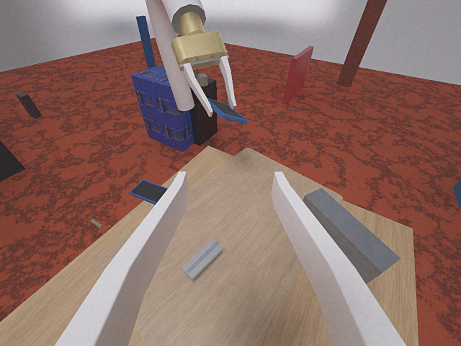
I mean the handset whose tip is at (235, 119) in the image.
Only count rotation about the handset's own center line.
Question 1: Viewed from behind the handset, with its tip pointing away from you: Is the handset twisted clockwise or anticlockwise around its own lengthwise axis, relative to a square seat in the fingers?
Anticlockwise

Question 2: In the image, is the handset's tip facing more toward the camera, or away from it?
Toward

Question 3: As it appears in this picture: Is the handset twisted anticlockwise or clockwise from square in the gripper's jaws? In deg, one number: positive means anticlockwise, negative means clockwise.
-28
